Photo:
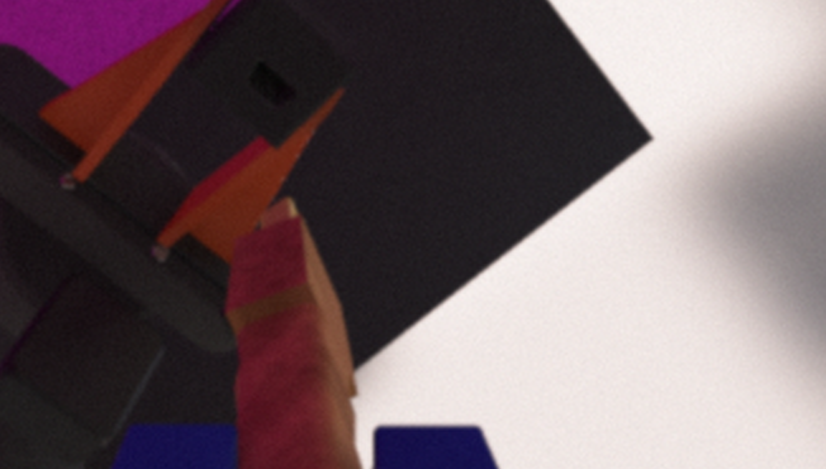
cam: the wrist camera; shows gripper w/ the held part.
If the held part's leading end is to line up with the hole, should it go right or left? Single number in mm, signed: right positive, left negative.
-5.6
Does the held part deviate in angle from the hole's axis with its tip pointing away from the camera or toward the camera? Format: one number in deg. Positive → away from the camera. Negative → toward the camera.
3
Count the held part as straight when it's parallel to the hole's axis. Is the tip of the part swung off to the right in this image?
No.
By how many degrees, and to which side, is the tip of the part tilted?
3° to the left
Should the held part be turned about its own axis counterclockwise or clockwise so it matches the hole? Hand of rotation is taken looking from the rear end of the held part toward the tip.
counterclockwise
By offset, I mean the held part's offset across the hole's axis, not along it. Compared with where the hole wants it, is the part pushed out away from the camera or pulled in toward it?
Pushed out
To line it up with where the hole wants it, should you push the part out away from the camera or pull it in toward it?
Pull in
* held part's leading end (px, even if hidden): [285, 230]
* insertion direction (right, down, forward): [0.02, -0.34, 0.94]
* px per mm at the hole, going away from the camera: 5.0
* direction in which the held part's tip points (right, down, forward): [-0.04, -0.30, 0.95]
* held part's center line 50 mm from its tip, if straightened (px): [265, 463]
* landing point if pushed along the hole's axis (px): [296, 109]
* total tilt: 4°
